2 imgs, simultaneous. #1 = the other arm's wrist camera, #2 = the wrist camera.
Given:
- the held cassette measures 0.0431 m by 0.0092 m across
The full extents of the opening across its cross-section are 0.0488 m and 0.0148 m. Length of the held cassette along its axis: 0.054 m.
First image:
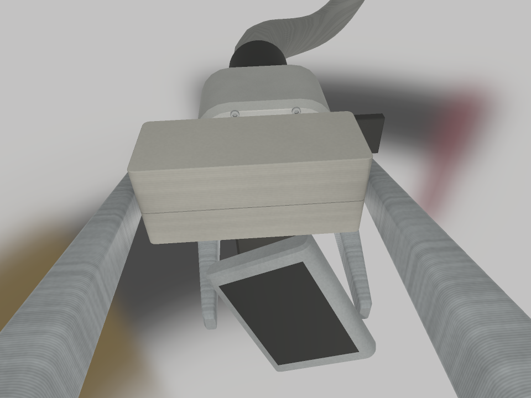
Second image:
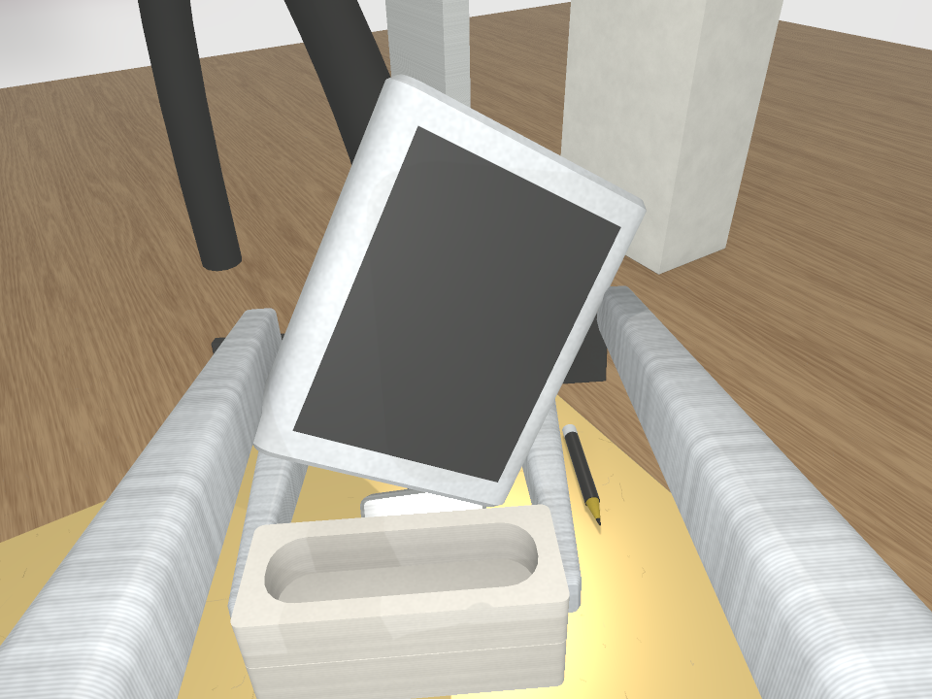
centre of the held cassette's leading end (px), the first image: (254, 254)
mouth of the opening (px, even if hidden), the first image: (254, 209)
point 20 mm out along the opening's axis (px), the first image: (256, 254)
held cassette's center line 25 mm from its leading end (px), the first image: (288, 305)
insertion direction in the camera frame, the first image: [-0.02, -0.76, -0.66]
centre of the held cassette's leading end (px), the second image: (382, 472)
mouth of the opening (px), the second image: (402, 560)
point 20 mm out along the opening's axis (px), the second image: (391, 476)
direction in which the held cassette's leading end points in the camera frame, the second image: [-0.41, 0.90, 0.18]
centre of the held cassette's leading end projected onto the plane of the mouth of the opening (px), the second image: (397, 580)
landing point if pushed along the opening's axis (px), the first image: (250, 199)
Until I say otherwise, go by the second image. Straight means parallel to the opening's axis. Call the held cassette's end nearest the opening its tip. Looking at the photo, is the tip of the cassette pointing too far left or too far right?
It's pointing too far left.
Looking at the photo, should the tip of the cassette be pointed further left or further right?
It should be pointed further right.
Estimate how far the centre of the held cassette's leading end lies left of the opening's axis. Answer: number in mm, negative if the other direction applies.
1
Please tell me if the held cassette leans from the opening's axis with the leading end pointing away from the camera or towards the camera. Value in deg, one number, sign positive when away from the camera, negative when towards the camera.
-15
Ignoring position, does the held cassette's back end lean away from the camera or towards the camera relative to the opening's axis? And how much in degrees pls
15° away
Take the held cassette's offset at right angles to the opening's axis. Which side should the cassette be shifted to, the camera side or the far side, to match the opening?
The far side, 4 mm.
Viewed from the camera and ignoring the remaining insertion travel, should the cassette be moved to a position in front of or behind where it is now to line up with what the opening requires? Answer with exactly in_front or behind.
behind
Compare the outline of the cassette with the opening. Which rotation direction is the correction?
Clockwise
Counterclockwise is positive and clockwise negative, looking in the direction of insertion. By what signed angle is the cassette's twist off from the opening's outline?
+14°
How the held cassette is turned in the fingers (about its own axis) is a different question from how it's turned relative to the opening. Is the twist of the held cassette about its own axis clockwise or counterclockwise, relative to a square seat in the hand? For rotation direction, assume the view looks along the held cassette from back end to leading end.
counterclockwise
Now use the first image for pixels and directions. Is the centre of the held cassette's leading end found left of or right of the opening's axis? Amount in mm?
1 mm left
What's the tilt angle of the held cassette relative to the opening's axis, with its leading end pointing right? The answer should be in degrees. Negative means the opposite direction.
-27
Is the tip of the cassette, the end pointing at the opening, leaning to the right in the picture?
No
